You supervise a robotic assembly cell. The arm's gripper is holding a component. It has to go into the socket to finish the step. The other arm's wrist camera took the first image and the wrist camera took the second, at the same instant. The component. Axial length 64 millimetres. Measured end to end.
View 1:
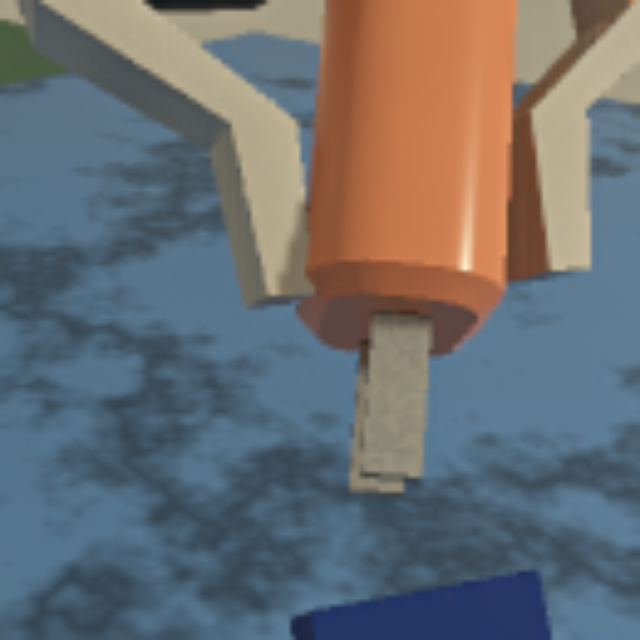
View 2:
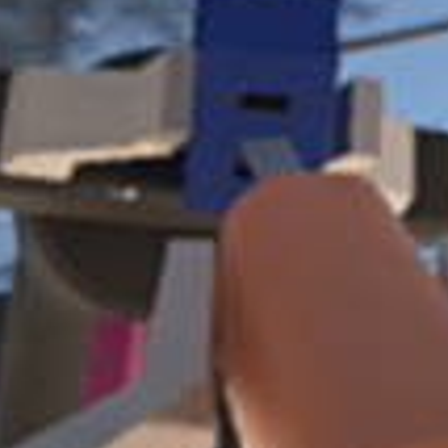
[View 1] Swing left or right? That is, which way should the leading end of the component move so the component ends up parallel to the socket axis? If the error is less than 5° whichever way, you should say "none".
Right
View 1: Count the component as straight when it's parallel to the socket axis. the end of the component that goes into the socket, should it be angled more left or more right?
right
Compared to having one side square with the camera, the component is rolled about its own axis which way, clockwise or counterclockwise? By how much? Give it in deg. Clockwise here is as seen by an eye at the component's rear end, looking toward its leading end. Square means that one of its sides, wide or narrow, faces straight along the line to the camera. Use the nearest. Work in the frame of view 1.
7° counterclockwise
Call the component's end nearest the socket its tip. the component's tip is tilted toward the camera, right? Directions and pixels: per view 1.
yes
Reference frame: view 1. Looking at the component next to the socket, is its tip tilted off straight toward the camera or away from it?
Its tip is tilted off toward the camera.
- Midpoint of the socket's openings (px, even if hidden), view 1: x=401, y=596
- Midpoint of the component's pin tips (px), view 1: x=382, y=487
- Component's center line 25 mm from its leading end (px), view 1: x=397, y=270
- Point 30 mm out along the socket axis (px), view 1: x=353, y=327
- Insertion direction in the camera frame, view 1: [0.18, 0.96, -0.23]
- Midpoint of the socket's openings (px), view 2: x=259, y=138
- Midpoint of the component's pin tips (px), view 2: x=260, y=179
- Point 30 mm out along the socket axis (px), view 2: x=259, y=258
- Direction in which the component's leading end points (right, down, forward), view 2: [-0.26, -0.41, 0.87]
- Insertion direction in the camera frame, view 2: [-0.02, -0.39, 0.92]
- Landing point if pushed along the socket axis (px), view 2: x=260, y=138
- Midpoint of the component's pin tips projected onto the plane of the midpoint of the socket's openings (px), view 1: x=402, y=595
